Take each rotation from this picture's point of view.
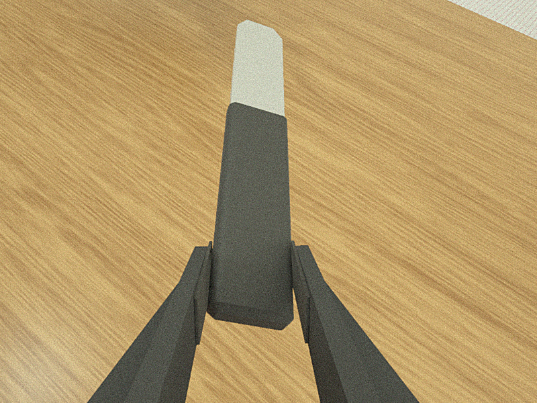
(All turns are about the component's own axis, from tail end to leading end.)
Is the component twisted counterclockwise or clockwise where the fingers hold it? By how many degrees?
Clockwise, 19 degrees
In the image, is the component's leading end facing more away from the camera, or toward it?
Away
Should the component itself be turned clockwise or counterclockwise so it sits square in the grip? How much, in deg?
Counterclockwise, 19 degrees
